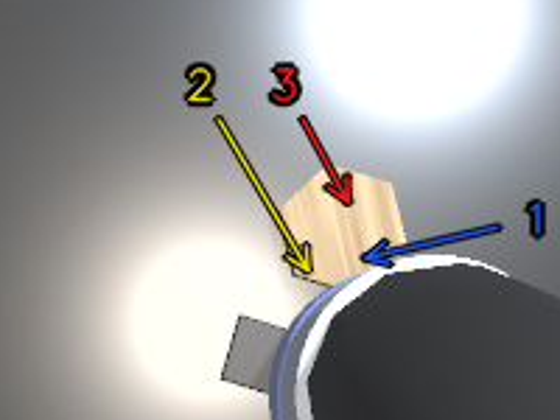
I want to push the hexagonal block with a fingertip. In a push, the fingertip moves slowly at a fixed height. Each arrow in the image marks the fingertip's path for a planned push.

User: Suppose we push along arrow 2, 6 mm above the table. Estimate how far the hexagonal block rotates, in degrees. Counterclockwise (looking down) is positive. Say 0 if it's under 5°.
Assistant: 55
